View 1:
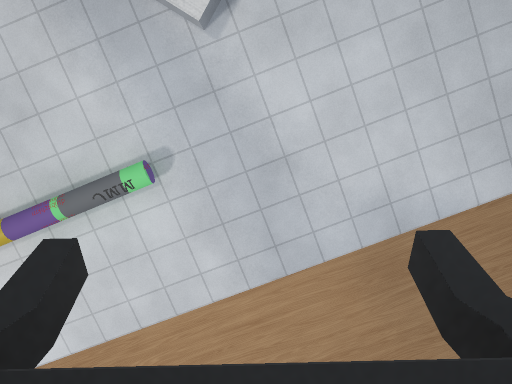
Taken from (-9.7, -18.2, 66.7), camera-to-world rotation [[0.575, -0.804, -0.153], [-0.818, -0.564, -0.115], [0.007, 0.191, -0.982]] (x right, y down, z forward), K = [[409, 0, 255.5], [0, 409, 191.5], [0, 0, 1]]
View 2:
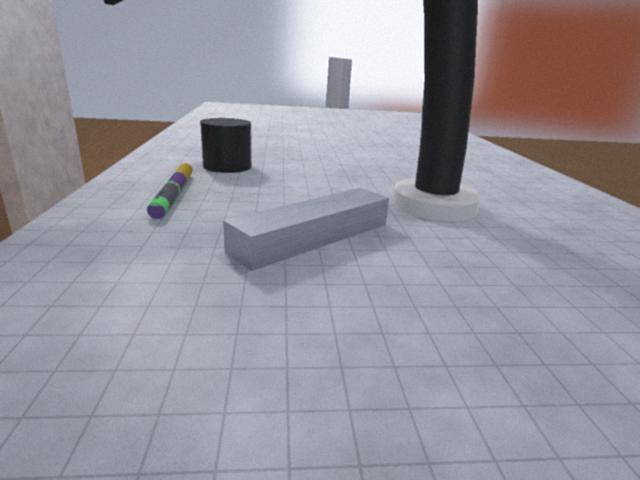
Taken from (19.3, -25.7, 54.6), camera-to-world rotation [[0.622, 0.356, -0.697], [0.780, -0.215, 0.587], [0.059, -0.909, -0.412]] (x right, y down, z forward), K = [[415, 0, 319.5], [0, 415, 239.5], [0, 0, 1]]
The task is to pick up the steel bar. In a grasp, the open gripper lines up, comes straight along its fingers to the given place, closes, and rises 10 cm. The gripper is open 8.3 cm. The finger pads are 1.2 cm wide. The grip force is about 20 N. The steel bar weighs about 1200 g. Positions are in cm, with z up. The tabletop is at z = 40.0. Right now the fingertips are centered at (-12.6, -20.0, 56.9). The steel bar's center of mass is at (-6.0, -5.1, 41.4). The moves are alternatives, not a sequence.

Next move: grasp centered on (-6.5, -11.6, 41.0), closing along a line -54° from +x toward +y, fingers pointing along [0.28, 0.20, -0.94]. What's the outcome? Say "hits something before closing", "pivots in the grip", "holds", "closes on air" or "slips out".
slips out

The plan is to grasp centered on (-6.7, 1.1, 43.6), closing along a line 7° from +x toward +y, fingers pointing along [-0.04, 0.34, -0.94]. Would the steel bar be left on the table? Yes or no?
Yes
